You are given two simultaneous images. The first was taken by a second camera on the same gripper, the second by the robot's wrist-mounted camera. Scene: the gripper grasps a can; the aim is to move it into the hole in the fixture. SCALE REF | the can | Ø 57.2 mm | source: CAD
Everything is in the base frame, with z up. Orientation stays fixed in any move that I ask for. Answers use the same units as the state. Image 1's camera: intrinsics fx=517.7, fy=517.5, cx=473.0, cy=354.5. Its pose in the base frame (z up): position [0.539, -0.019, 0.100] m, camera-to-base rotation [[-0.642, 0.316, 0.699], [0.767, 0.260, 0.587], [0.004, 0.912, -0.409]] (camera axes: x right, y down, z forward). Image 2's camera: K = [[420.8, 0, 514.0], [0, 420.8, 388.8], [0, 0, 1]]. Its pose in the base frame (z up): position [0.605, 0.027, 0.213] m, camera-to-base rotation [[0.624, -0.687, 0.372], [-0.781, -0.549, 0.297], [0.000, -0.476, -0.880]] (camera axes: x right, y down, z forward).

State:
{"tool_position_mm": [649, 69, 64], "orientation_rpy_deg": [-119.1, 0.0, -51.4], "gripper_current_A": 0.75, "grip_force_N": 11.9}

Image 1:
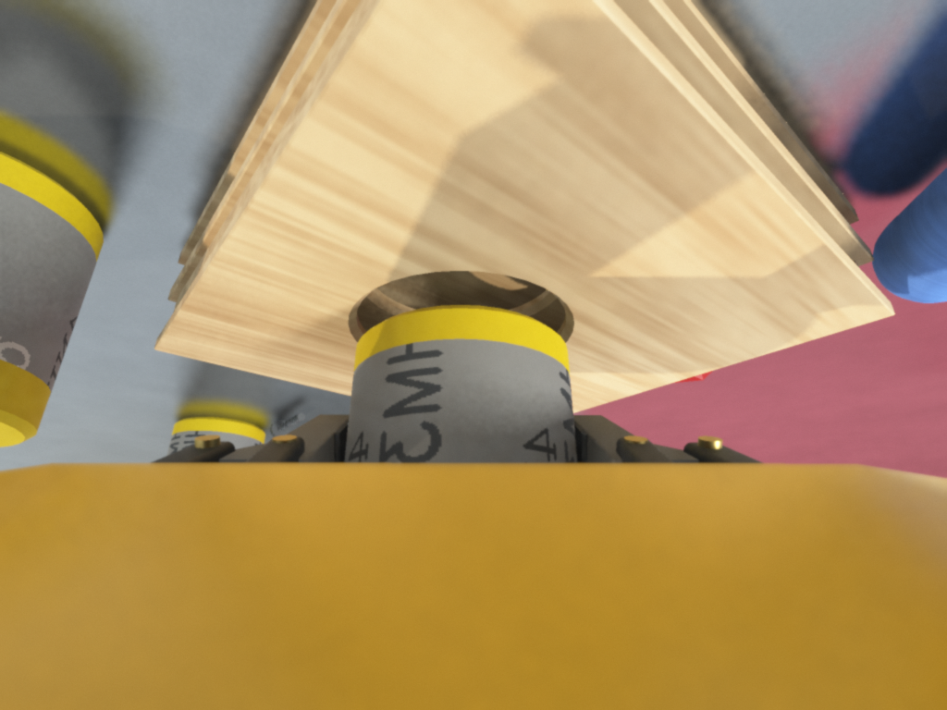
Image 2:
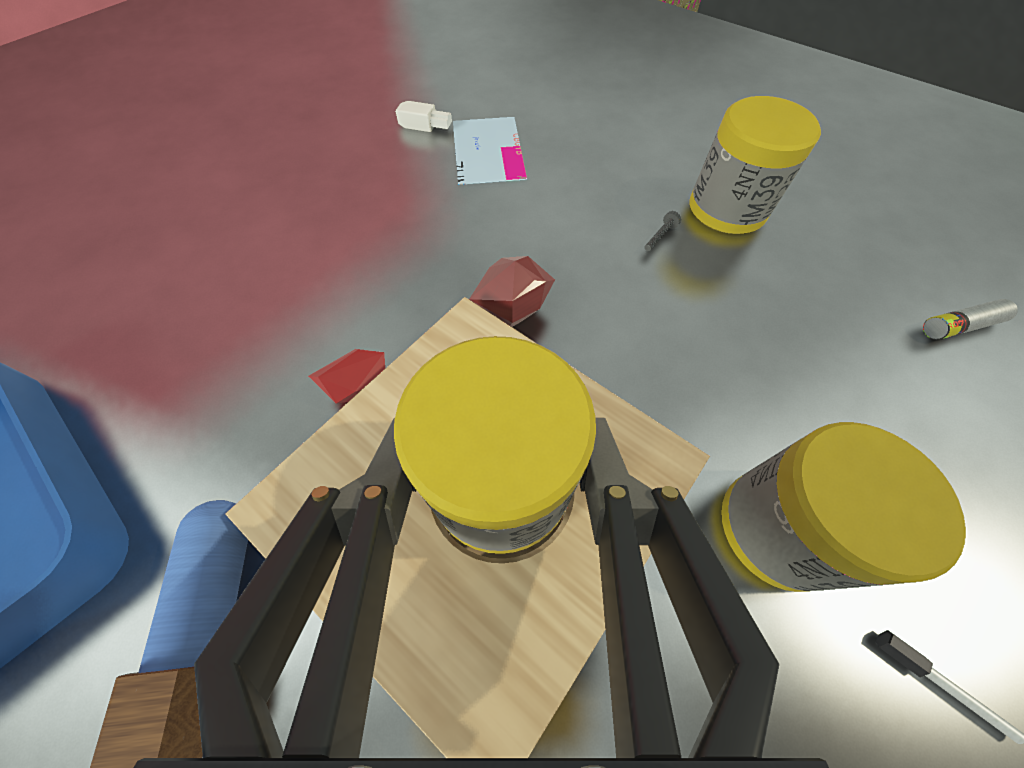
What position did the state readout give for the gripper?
[649, 69, 64]
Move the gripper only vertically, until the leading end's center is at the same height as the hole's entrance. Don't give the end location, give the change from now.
[0, 0, -6]
